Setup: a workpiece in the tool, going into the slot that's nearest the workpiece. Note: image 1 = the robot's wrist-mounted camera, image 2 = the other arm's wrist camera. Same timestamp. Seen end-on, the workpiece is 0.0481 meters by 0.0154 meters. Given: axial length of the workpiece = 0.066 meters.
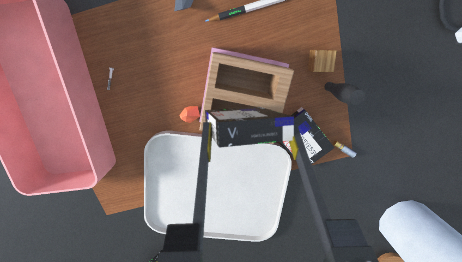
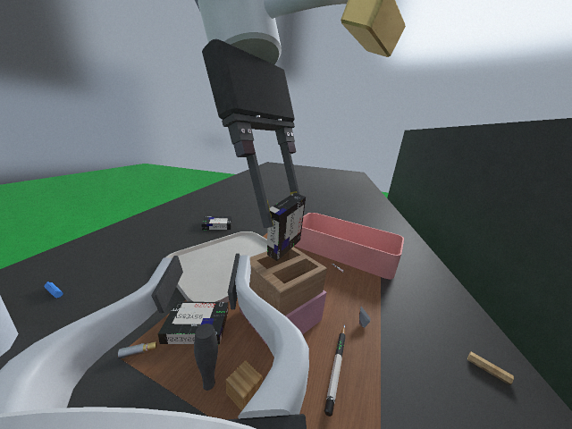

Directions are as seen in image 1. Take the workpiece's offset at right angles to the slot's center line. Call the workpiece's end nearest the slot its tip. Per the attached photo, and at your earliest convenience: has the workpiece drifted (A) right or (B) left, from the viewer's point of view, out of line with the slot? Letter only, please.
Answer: B

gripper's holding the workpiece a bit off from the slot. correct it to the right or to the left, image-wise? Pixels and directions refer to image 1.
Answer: to the right

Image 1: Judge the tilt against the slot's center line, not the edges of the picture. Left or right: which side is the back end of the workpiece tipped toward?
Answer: Right

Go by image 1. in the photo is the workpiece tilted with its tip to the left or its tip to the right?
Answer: left

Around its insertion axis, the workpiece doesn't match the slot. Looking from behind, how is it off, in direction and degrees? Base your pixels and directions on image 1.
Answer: Counter-clockwise by 13°

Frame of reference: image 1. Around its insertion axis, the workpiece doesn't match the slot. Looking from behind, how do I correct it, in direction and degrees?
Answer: Clockwise by 13°

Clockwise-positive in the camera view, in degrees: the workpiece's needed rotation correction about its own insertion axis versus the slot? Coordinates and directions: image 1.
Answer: 13°

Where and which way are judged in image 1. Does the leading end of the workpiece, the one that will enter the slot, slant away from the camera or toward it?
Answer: away

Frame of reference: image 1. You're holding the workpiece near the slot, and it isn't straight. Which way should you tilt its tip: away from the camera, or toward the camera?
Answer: toward

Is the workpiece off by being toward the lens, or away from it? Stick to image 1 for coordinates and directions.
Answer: Toward the lens, 2.7 mm.
